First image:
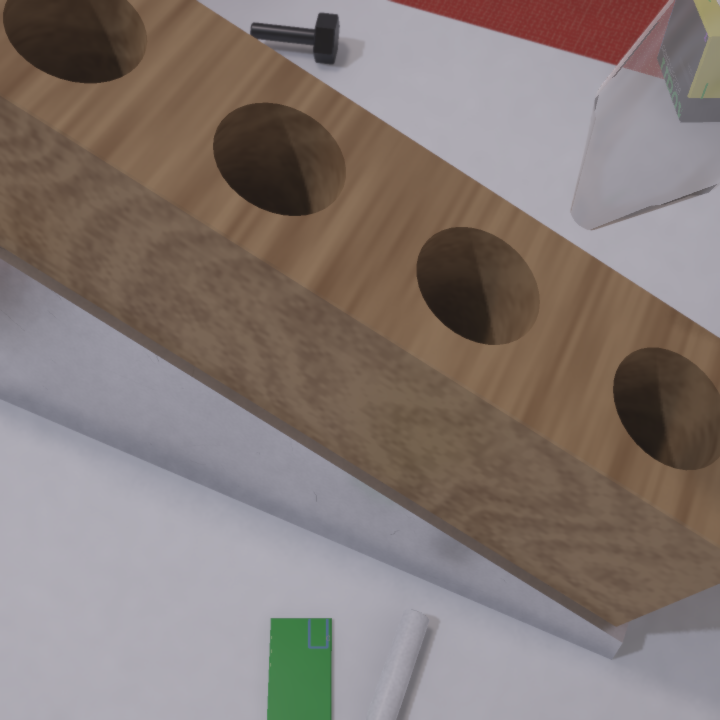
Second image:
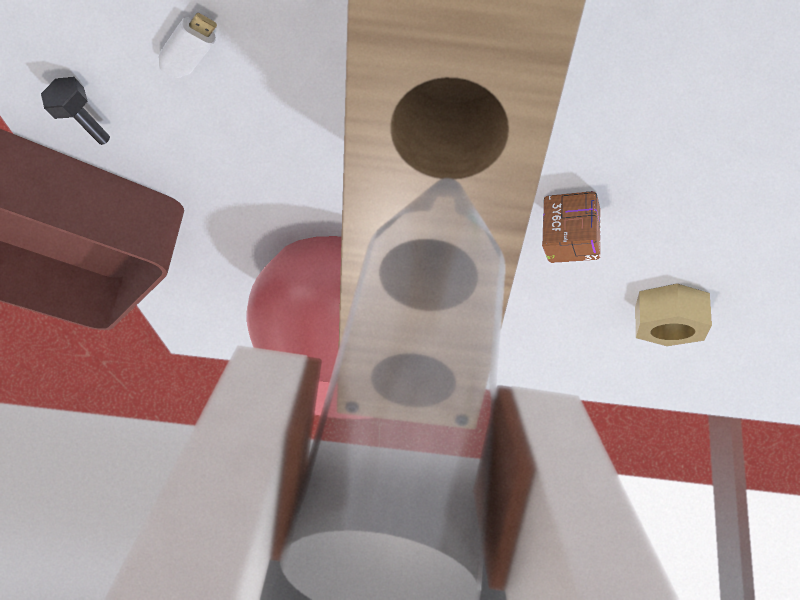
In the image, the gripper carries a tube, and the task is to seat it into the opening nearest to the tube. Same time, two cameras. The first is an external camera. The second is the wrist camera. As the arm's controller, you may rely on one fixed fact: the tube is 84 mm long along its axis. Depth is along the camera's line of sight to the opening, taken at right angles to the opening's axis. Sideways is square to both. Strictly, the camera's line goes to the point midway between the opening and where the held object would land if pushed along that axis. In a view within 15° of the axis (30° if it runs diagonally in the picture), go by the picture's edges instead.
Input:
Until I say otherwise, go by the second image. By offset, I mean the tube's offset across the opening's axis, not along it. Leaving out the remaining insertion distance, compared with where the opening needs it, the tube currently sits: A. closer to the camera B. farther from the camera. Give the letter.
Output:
A
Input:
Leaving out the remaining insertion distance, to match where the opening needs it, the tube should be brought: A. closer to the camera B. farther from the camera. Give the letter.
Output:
B
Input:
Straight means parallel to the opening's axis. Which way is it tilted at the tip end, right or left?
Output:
right
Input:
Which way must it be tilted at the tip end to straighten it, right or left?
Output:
left
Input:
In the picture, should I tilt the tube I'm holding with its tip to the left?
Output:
Yes
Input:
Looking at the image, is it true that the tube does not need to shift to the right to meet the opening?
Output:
Yes
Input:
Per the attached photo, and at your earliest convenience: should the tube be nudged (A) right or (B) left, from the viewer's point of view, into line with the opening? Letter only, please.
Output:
B
